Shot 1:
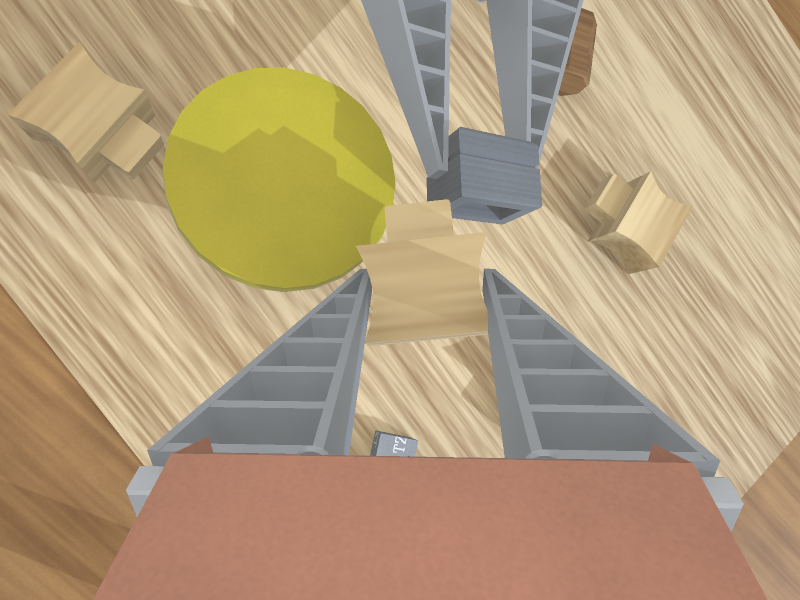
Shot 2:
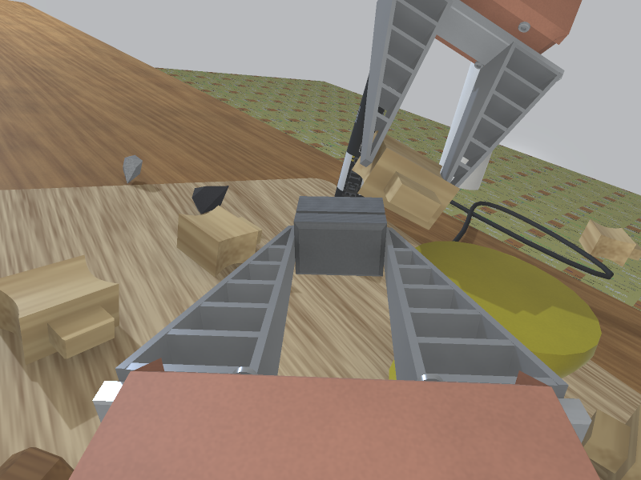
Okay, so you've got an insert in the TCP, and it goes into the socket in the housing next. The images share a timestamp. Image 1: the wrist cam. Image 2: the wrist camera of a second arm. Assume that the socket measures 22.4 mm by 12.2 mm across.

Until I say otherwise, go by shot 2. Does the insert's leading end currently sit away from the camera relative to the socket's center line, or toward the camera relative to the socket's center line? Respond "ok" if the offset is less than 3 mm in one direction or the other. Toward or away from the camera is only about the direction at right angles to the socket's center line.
ok
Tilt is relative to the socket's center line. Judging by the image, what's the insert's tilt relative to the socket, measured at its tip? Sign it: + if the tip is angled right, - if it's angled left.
4.2°
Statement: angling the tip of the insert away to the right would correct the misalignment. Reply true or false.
false
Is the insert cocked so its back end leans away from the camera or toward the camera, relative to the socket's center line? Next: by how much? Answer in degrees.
1.0° toward
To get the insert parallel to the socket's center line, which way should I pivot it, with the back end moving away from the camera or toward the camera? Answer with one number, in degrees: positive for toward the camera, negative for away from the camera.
-1.0
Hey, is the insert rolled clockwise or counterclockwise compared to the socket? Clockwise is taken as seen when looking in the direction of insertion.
Counterclockwise
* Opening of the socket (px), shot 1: (484, 211)
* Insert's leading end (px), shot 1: (417, 206)
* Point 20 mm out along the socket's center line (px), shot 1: (487, 268)
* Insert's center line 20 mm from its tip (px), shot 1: (423, 271)
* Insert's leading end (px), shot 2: (415, 203)
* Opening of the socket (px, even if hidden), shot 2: (340, 221)
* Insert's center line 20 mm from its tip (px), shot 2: (405, 184)
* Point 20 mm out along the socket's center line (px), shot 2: (340, 200)
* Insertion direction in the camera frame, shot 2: [-0.05, 0.49, -0.87]
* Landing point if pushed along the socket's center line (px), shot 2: (416, 207)
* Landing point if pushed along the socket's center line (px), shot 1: (416, 194)
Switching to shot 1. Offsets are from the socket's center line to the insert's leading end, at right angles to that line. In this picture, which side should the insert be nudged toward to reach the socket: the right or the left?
It should be nudged toward the right.
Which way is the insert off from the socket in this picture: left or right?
left
